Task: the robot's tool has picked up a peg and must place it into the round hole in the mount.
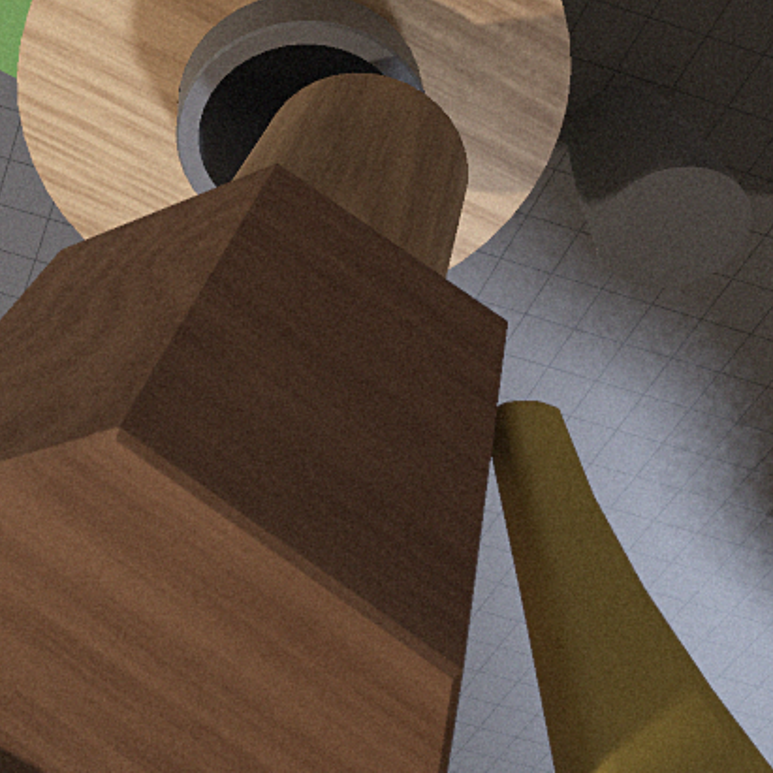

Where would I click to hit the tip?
[361, 170]
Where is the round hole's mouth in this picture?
[301, 138]
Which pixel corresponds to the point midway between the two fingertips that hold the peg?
[203, 418]
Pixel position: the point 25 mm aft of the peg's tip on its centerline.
[323, 259]
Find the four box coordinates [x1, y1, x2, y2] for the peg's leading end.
[262, 72, 468, 262]
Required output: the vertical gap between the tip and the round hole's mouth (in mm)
7
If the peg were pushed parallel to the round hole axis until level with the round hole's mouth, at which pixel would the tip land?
[357, 142]
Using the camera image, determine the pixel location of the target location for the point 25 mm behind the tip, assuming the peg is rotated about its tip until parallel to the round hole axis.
[382, 291]
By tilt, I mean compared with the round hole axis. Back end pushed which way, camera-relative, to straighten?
Away from the camera.
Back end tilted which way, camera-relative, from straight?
Toward the camera.
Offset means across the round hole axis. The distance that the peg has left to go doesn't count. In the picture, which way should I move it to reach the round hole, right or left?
left
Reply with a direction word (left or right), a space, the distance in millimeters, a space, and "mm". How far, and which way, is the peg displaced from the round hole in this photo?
right 7 mm
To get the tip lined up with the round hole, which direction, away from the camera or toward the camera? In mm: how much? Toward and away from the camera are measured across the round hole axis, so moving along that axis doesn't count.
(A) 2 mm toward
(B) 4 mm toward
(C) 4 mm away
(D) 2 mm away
A
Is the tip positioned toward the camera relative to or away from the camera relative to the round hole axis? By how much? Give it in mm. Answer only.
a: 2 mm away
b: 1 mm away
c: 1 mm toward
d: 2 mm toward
a
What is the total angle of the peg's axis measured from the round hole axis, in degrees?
17
